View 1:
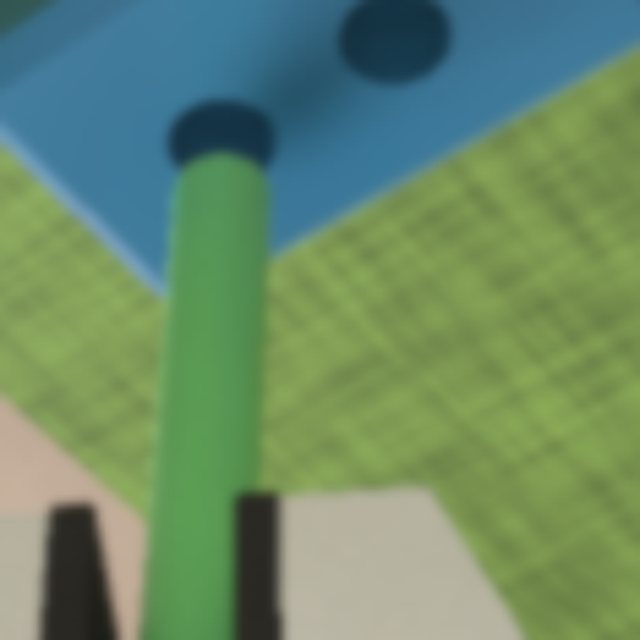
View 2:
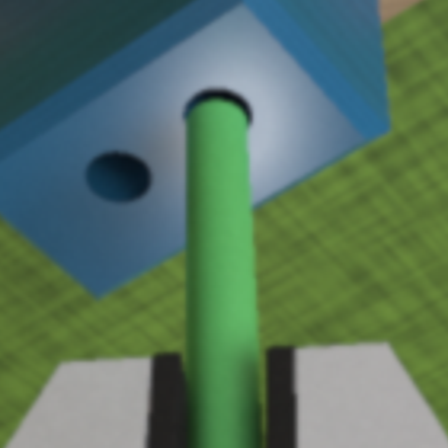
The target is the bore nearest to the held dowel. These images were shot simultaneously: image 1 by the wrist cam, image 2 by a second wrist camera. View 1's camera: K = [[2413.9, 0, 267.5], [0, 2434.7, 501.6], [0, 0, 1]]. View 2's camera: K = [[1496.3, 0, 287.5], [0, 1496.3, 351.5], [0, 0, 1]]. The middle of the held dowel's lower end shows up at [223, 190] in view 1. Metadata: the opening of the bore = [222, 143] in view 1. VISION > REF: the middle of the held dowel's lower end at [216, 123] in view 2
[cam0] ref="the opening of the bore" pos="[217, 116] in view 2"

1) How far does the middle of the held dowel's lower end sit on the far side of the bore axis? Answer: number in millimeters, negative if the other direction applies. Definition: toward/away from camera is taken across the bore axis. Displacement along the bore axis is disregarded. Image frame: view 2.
-1
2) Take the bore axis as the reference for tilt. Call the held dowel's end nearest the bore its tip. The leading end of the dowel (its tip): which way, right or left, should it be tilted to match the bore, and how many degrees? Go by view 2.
Right, 2°
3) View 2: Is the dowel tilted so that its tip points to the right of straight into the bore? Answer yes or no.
no
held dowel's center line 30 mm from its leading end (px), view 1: [196, 621]
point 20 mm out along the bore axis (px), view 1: [221, 405]
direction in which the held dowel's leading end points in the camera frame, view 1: [0.03, -0.73, 0.69]
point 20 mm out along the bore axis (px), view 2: [212, 276]
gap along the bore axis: 3 mm
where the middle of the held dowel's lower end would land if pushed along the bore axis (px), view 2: [216, 105]
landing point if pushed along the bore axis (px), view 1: [223, 160]
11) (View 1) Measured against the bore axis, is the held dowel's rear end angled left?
yes
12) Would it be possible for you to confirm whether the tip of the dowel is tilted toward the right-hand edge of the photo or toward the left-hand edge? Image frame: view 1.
It is tilted toward the right-hand edge.
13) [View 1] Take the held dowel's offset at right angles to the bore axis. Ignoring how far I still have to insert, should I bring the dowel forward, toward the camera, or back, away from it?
I should bring it forward.
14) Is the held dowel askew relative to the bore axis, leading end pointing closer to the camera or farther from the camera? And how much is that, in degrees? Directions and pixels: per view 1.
0°
